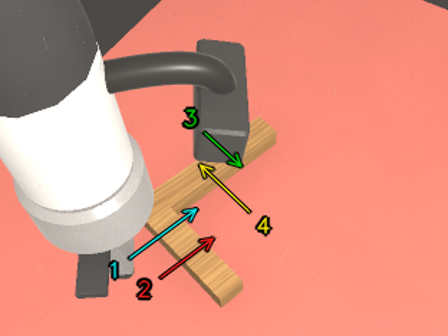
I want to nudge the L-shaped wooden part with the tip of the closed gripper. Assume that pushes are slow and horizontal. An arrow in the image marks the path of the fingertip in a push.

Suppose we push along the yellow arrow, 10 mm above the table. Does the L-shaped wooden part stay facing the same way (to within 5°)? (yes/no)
no
